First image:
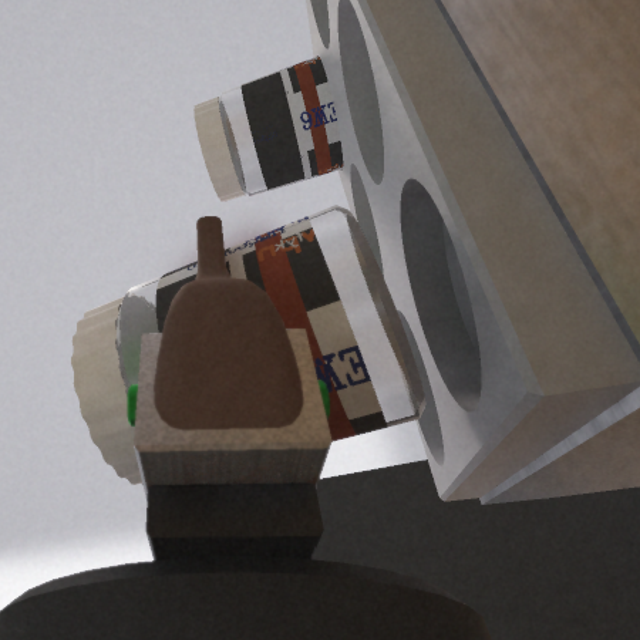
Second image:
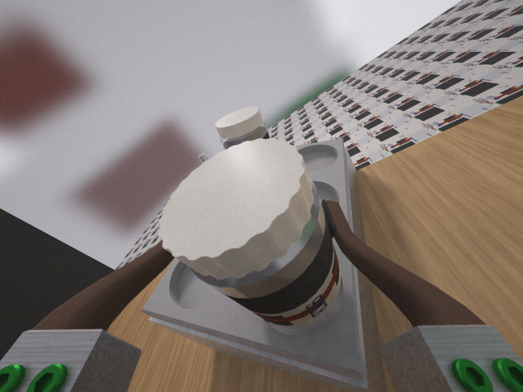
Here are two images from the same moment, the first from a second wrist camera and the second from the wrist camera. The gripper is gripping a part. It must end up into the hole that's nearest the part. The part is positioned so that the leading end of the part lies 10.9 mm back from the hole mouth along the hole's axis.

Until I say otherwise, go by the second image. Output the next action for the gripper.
Tilt the part's rear end 6° to the right and 2° away from the viewer, pivoting on its leading end. Then push it straight in.
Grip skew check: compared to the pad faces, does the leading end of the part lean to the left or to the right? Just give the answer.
Right
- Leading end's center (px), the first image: (383, 306)
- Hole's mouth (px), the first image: (434, 294)
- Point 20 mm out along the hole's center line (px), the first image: (341, 314)
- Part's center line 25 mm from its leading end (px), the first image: (278, 341)
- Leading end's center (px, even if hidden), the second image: (290, 272)
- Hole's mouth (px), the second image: (294, 281)
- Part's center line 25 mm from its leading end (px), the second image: (274, 251)
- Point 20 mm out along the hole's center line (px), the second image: (286, 263)
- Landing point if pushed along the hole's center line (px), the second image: (294, 281)
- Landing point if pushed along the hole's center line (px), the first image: (434, 295)
